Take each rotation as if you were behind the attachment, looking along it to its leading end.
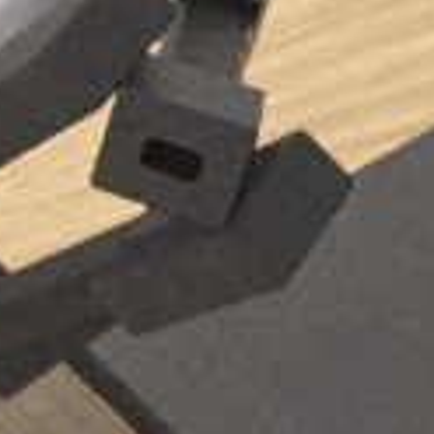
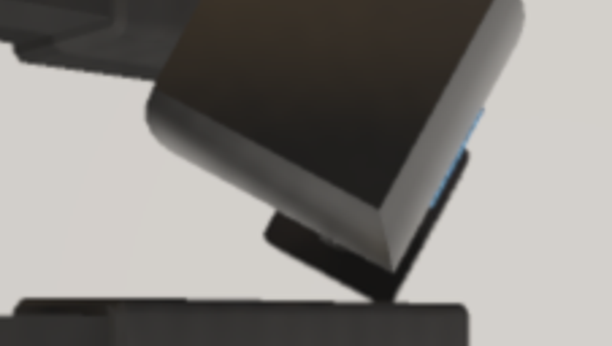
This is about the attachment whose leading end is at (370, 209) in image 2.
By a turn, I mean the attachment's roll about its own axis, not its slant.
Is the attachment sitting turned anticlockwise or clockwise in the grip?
clockwise
